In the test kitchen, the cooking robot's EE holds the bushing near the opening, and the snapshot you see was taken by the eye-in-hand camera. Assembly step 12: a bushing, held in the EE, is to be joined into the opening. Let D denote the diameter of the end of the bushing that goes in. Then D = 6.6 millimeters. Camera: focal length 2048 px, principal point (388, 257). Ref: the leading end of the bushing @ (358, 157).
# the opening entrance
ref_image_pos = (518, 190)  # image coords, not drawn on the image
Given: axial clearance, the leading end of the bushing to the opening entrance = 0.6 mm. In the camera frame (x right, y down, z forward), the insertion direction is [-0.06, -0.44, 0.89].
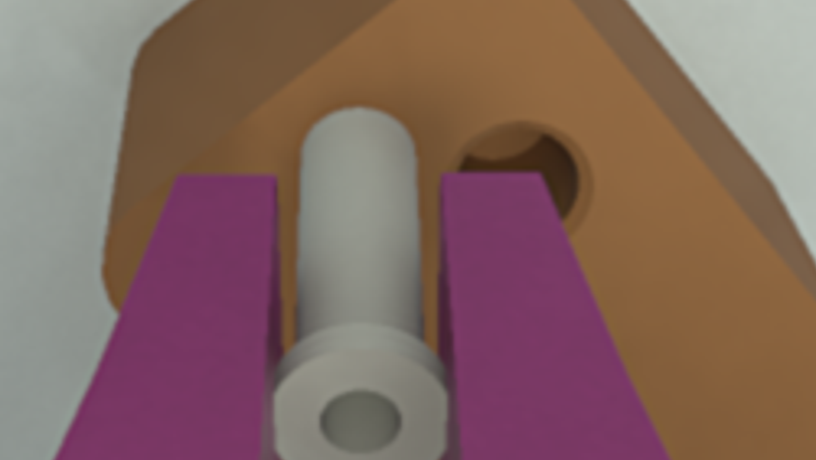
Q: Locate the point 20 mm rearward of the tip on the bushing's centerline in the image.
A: (360, 367)
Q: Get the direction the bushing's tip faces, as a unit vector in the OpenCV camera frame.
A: [-0.02, -0.57, 0.82]
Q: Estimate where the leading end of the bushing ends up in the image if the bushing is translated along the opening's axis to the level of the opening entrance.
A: (358, 153)
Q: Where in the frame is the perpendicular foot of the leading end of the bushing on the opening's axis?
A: (519, 195)
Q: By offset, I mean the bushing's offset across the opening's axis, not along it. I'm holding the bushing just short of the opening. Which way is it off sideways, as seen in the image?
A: Left.
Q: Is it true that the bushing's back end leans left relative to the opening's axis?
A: Yes
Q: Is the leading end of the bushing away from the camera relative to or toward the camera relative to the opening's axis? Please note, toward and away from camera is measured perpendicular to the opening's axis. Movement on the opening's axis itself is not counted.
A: Toward
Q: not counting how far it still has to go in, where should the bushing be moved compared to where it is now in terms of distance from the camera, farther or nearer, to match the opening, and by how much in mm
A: farther, 4.4 mm
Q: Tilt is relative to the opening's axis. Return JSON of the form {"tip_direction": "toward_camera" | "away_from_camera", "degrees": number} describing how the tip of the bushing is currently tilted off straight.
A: {"tip_direction": "toward_camera", "degrees": 8}
